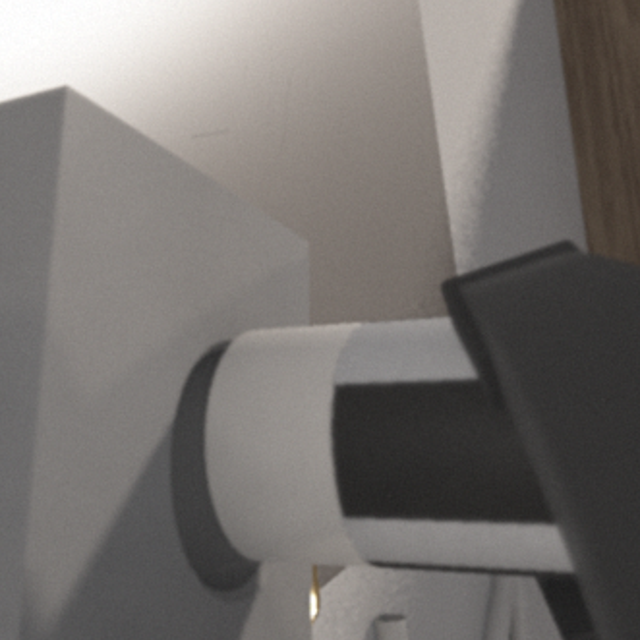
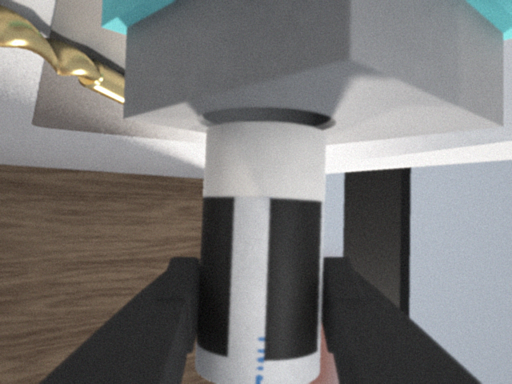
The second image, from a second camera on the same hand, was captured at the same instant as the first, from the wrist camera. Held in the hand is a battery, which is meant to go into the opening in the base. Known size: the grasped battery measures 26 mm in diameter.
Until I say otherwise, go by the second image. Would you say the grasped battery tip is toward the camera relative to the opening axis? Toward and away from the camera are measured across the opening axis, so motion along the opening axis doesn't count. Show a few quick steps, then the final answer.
The second image: leading end at (266, 132), opening at (266, 123)
The first image: leading end at (258, 442), opening at (236, 466)
Let g be the gap along the axis, d the offset away from the second image's camera, and s the offset to the right in the second image
s ≈ 0.0 mm
In the second image it looks 2.1 mm out along the axis: 0.98 g + 0.19 d = 2.1
In the first image it looks -2.7 mm across the axis (down is positive): -0.65 d - 0.76 s = -2.7
Solving: g = 1.3 mm, d = 4.2 mm
=> no

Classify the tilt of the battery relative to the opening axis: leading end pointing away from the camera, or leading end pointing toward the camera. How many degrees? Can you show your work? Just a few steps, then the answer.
Leading end at (266, 132)
50 mm back along its center line: (257, 368)
If it were straight, that would be at (260, 366)
The difference has a component of 1.4 px toward the camera
At about 1.64 px/mm, that's 1.4 / 1.64 = 0.9 mm
Its tail end leans asin(0.9 / 50) = 1° that way, so its leading end points away from the camera
=> away, 1°
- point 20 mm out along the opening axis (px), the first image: (405, 463)
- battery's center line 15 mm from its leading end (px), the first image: (380, 441)
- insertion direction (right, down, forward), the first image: [-0.87, 0.15, 0.47]
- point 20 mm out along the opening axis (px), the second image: (263, 219)
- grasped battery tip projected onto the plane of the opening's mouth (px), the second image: (266, 126)
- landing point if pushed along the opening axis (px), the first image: (249, 442)
